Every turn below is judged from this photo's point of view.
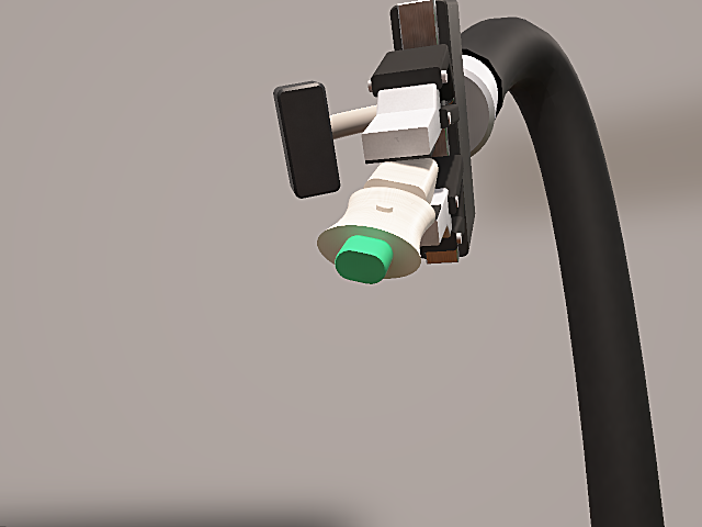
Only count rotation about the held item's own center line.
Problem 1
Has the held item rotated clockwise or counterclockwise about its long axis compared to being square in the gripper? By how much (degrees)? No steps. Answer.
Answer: Clockwise, 16°
